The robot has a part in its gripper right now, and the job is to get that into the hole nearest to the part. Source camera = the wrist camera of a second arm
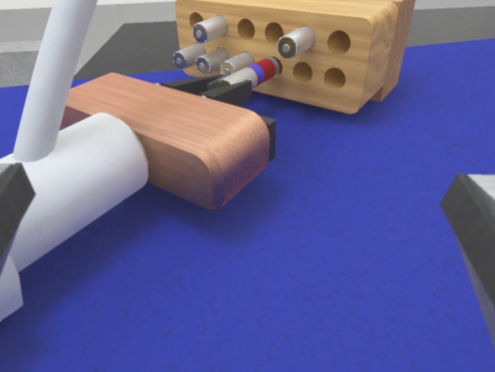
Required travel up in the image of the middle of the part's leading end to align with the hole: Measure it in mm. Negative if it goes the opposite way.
-1.0
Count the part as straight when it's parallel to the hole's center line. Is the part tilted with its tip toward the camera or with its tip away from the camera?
It's tilted 3° with its tip toward the camera.
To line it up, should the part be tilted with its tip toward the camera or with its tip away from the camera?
Tilt it 3° with its tip away from the camera.
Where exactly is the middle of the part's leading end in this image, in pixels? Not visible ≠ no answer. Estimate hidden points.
[271, 66]
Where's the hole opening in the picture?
[273, 66]
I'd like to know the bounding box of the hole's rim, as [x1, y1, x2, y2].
[264, 56, 282, 77]
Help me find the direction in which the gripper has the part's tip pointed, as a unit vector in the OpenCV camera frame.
[0.65, -0.47, 0.60]
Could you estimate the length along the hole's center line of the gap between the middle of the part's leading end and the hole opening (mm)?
3.1 mm
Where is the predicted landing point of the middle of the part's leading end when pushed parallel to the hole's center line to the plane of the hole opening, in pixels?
[273, 65]
